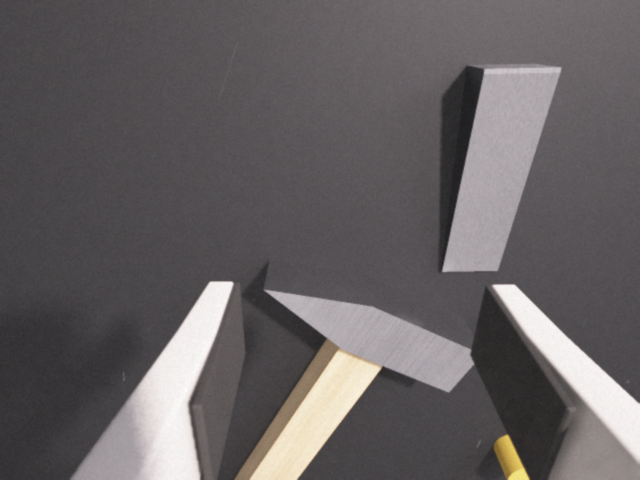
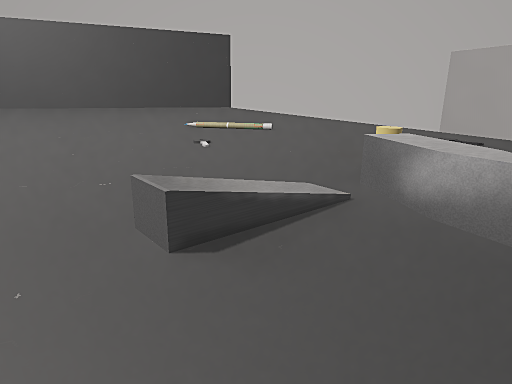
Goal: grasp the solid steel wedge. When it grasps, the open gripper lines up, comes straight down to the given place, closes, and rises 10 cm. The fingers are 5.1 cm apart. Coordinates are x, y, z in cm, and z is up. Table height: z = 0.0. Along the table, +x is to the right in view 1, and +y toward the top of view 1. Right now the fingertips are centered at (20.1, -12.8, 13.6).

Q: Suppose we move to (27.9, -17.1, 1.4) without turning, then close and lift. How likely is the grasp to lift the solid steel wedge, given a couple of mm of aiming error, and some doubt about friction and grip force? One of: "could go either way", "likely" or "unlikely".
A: unlikely

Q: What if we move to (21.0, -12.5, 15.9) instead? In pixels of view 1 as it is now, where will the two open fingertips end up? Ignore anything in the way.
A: (278, 388) and (587, 390)

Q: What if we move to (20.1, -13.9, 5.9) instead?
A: (276, 220) and (405, 221)
